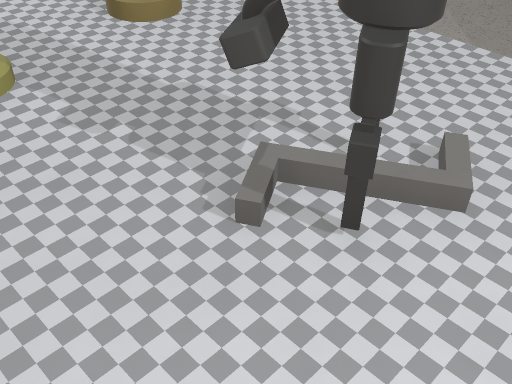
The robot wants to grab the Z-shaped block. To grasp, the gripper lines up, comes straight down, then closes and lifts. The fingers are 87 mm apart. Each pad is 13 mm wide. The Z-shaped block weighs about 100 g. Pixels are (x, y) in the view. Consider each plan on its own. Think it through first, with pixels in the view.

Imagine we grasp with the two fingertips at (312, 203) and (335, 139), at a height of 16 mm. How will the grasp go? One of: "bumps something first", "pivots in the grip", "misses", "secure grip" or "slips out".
Way in: clear.
The fingers overlap it by 6 mm from their tips.
Width at the pads: 19 mm
Once gripped, the pads press on it head-on.
Weight: about 100 g
Center of mass: (359, 175), 26 mm horizontally from the middle of where it's gripped
The pads can hold that.
Answer: secure grip

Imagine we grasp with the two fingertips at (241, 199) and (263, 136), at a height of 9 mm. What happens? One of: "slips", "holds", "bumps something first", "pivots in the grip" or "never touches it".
Way in: a finger hits the Z-shaped block at (243, 186).
Answer: bumps something first

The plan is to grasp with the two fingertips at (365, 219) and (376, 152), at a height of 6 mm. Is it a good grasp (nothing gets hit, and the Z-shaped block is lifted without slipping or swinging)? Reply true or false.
Way in: clear.
The fingers overlap it by 16 mm from their tips.
Width at the pads: 18 mm
Once gripped, the pads press on it head-on.
Weight: about 100 g
Center of mass: (359, 175), 10 mm horizontally from the middle of where it's gripped
The pads can hold that.
Answer: true

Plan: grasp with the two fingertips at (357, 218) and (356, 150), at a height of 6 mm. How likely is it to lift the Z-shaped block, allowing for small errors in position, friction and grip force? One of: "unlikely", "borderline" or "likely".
Way in: clear.
The fingers overlap it by 17 mm from their tips.
Width at the pads: 19 mm
Once gripped, the pads press on it about 5° from head-on.
Weight: about 100 g
Center of mass: (359, 175), 1 mm horizontally from the middle of where it's gripped
The pads can hold that.
Answer: likely

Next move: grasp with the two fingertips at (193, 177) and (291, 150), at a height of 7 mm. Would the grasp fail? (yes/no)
Way in: clear.
The fingers overlap it by 16 mm from their tips.
They only catch its edge, so the first finger pushes it aside.
Answer: yes

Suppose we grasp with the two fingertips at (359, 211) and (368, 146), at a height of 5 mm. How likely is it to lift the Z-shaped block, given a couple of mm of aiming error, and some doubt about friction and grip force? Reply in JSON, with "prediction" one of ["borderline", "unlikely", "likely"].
Way in: clear.
The fingers overlap it by 18 mm from their tips.
Width at the pads: 18 mm
Once gripped, the pads press on it head-on.
Weight: about 100 g
Center of mass: (359, 175), 4 mm horizontally from the middle of where it's gripped
The pads can hold that.
Answer: {"prediction": "likely"}
